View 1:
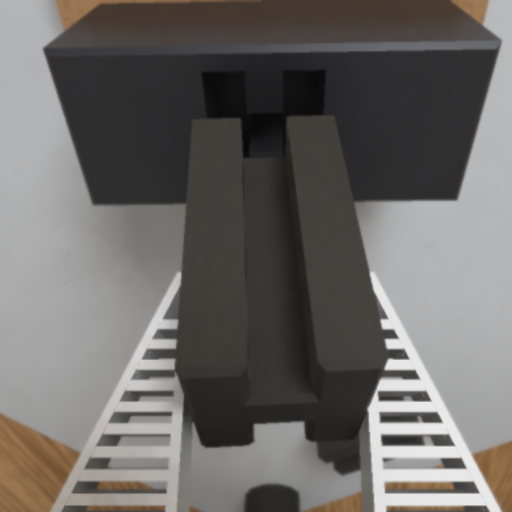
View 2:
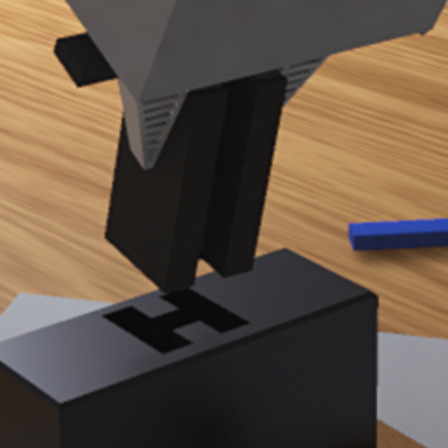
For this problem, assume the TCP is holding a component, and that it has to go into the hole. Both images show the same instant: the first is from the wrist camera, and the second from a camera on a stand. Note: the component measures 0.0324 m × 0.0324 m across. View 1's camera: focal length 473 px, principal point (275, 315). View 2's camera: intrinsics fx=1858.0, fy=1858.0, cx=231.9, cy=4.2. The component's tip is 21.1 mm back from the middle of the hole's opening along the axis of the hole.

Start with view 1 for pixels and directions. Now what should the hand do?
Swing the component's rear end 4° left and 11° to the near side, pivoting on its leading end. Move the component 1.6 mm to the near side. Then push it straight in.
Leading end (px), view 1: (264, 172)
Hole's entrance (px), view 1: (265, 132)
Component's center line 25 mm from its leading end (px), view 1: (269, 242)
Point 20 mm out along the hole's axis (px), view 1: (264, 164)
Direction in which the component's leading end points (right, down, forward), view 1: [-0.06, -0.82, 0.58]
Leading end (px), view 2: (177, 257)
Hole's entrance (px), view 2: (175, 319)
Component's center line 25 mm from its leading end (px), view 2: (189, 185)
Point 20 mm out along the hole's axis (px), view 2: (174, 259)
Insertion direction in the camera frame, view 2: [0.01, 0.96, 0.28]
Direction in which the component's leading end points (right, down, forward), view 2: [-0.15, 0.91, 0.40]
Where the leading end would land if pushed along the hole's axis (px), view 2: (178, 321)
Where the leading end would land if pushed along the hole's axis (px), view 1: (265, 138)
